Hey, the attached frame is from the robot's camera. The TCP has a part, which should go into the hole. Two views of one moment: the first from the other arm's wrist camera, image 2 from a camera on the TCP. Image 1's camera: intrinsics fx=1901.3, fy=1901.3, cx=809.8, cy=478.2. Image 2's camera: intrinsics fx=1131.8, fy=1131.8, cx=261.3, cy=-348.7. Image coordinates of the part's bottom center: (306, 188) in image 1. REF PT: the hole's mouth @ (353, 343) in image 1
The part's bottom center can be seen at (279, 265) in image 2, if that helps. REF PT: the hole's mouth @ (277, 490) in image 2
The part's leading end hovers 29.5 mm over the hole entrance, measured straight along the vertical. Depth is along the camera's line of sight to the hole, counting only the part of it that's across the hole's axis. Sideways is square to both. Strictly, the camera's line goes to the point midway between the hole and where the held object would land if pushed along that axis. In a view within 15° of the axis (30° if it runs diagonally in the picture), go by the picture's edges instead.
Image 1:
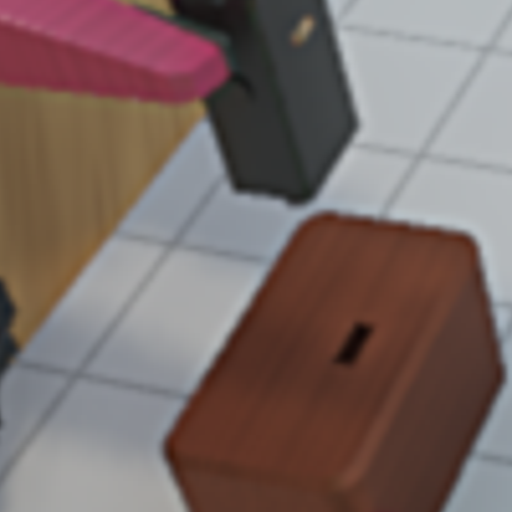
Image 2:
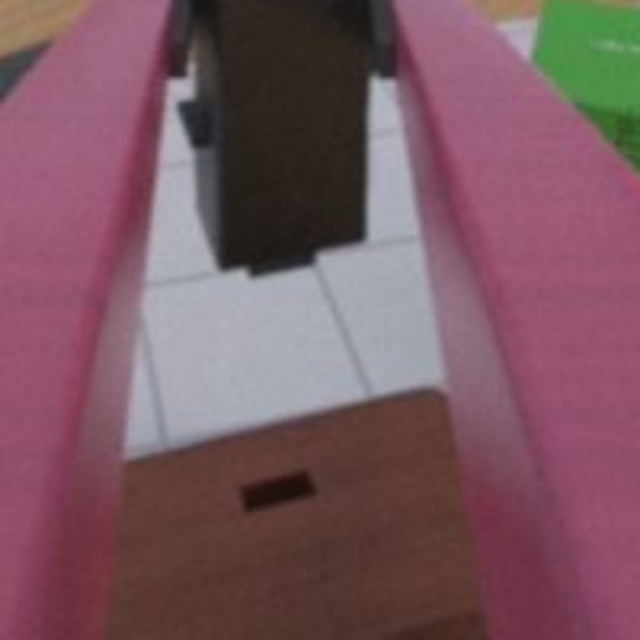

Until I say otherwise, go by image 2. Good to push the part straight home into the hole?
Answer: Yes. It's lined up and straight, so push it straight in.
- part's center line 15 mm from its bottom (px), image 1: (279, 99)
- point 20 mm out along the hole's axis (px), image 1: (323, 241)
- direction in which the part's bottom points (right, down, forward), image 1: [0.03, 0.65, 0.76]
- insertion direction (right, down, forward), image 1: [0.03, 0.65, 0.76]
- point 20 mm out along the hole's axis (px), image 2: (278, 339)
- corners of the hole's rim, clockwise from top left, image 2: (238, 486), (308, 468), (317, 493), (246, 512)
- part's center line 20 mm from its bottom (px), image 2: (279, 101)
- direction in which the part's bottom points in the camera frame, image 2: [0.00, 0.98, 0.18]
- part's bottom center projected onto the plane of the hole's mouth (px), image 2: (278, 490)
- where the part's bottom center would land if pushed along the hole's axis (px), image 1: (353, 343)
